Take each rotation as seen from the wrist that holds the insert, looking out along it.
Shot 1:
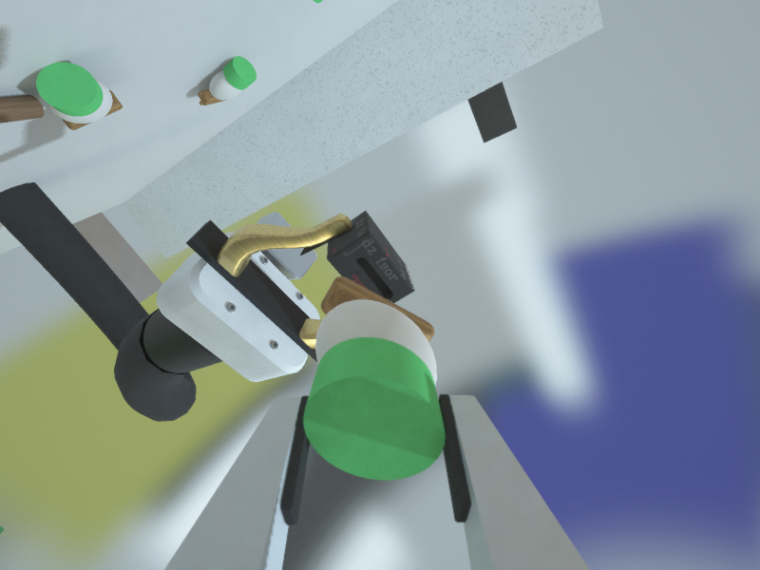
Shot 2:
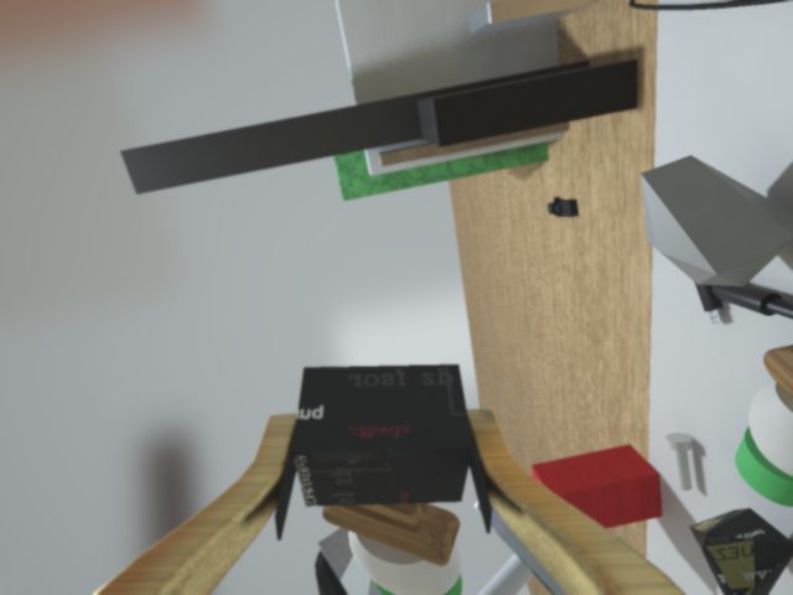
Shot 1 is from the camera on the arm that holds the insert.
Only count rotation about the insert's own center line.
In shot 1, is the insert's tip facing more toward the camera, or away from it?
away
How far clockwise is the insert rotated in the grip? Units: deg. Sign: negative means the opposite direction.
30.2
